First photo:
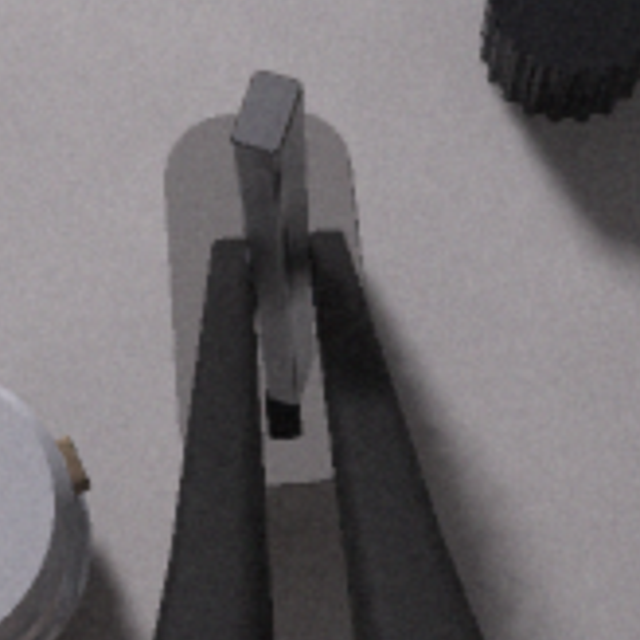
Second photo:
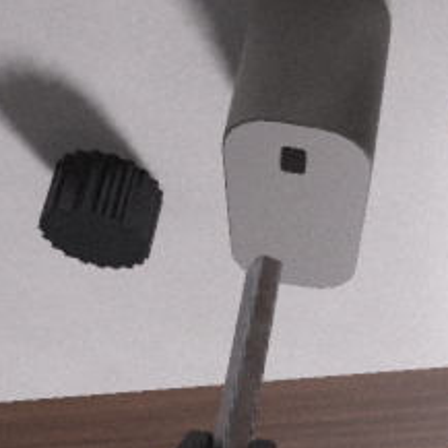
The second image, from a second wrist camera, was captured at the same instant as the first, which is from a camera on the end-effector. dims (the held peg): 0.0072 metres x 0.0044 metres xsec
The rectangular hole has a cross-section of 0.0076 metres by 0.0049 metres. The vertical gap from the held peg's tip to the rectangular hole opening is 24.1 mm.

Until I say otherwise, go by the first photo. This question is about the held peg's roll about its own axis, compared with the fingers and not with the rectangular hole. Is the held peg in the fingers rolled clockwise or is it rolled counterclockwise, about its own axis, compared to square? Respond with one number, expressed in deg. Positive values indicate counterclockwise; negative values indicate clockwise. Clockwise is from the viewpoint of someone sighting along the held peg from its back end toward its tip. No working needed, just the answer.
-23
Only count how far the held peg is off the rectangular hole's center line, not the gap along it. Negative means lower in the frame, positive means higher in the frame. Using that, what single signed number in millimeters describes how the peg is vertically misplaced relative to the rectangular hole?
-2 mm
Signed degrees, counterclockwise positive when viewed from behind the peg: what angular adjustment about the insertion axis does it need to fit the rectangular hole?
+23
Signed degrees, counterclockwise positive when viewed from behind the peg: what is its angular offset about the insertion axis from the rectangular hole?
-23
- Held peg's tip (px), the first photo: [290, 375]
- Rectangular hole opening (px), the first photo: [283, 412]
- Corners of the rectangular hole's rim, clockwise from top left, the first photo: [263, 387], [298, 385], [303, 438], [268, 440]
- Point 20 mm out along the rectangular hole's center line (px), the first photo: [278, 372]
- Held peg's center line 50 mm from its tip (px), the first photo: [277, 232]
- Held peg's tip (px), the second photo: [264, 265]
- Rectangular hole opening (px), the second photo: [293, 160]
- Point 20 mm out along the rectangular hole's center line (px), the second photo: [276, 252]
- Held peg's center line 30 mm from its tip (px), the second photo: [235, 427]
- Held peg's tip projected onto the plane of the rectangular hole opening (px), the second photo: [285, 153]
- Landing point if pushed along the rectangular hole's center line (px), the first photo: [294, 423]
